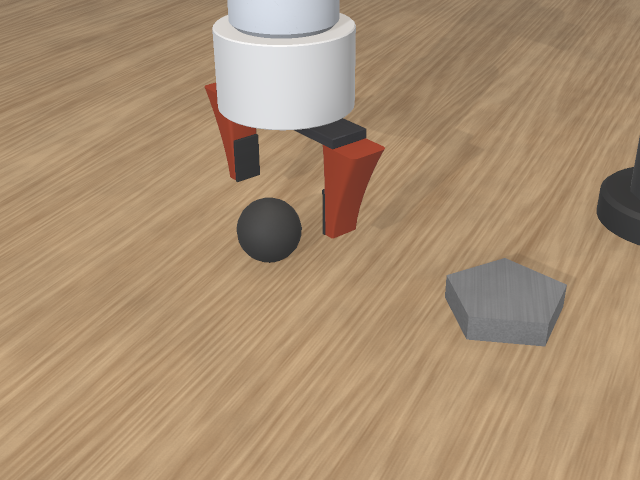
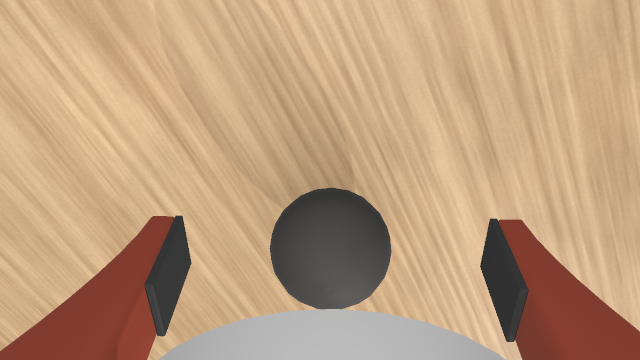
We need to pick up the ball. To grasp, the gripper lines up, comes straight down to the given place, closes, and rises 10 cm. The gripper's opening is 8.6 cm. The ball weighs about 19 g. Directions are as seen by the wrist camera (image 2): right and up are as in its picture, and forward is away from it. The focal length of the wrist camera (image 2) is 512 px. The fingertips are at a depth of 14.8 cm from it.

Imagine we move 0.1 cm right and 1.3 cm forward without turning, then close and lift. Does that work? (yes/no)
yes

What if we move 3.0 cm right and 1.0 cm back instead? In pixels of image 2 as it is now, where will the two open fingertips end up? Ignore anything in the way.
[289, 243] and [609, 247]
